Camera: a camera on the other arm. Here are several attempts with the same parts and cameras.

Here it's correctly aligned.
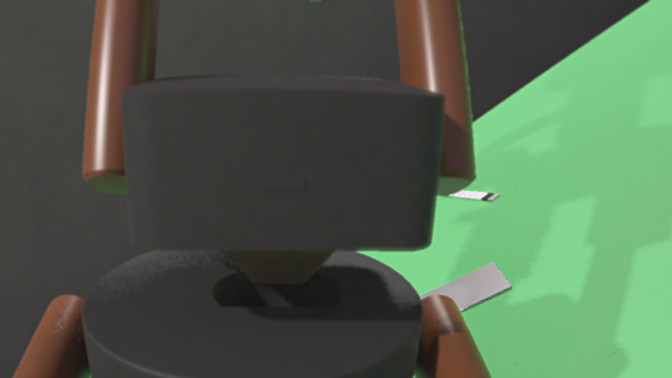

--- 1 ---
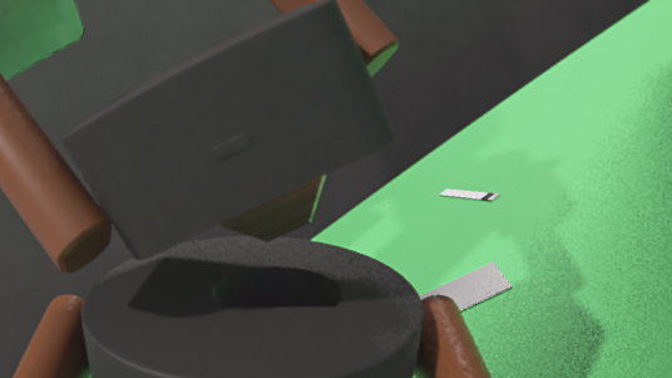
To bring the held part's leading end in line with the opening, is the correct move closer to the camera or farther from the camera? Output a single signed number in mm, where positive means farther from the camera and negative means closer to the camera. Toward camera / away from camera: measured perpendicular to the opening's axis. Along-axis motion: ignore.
-6.8
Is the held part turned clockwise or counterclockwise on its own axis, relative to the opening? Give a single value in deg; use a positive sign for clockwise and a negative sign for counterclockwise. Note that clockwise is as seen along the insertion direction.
-1.6
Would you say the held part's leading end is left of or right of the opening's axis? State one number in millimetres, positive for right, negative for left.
1.7

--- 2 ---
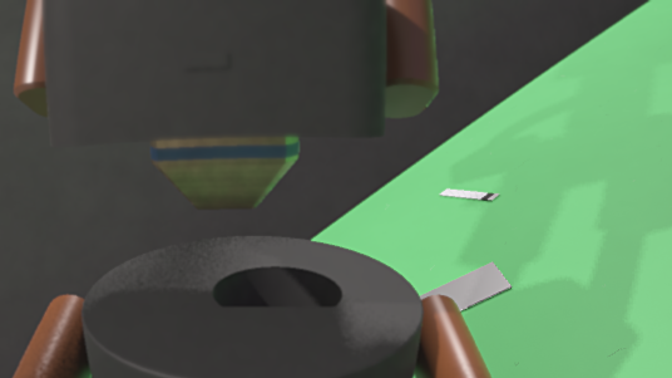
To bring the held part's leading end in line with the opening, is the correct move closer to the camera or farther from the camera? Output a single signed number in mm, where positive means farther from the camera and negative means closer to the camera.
4.9
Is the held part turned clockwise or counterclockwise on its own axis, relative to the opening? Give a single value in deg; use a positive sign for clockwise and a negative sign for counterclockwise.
1.3
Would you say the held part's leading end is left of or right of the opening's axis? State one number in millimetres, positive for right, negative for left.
-9.5

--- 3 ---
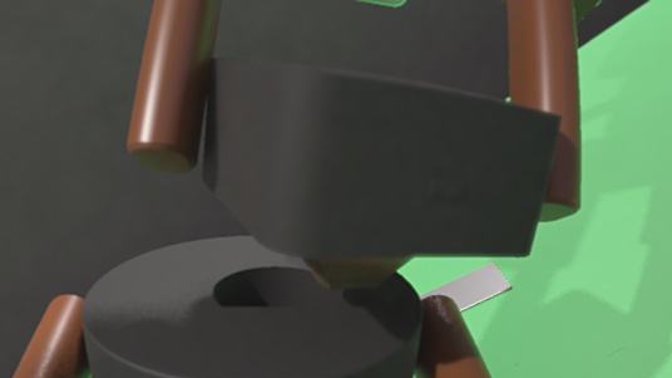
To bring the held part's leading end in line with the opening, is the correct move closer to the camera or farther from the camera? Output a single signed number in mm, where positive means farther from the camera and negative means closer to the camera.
4.7
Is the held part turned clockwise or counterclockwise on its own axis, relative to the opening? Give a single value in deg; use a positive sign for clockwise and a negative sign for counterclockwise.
-17.8
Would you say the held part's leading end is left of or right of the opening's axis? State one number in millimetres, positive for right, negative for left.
13.0

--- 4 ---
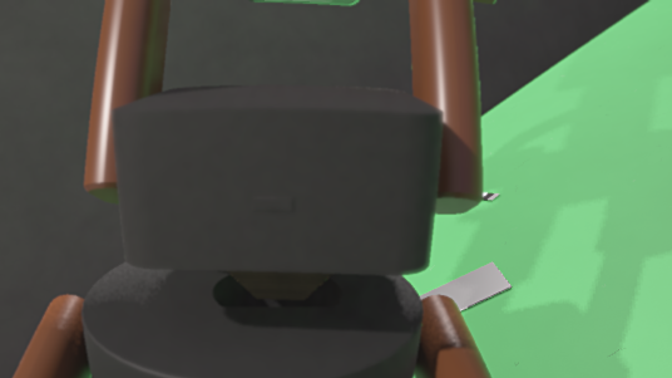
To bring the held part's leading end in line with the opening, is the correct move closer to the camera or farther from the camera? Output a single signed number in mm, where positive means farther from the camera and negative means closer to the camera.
2.2
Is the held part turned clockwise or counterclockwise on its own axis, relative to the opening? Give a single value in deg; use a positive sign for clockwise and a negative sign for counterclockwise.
5.2
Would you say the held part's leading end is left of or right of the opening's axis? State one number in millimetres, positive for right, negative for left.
0.7

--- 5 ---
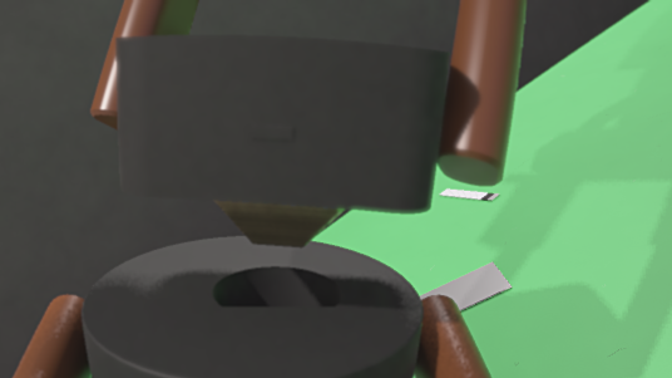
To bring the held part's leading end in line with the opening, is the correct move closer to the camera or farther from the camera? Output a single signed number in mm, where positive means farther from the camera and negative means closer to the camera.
0.1
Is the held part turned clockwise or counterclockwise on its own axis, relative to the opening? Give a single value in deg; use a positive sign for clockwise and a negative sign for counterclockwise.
6.5
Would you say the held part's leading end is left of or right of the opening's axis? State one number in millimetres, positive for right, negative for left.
0.1

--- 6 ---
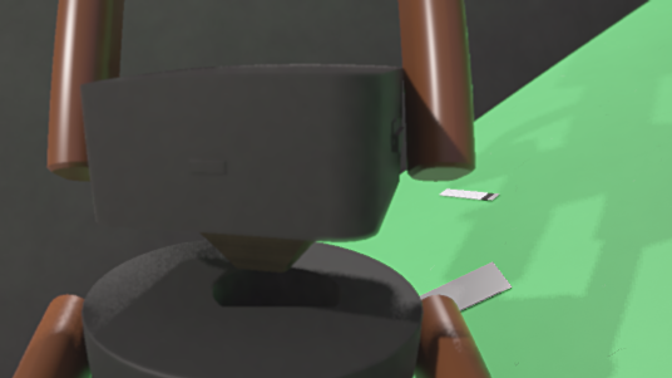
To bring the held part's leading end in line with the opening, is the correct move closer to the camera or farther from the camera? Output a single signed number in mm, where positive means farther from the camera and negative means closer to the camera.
-1.3
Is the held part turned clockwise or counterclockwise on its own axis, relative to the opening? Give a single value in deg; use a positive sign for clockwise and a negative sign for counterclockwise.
18.7
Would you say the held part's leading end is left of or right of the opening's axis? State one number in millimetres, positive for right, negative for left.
-2.7
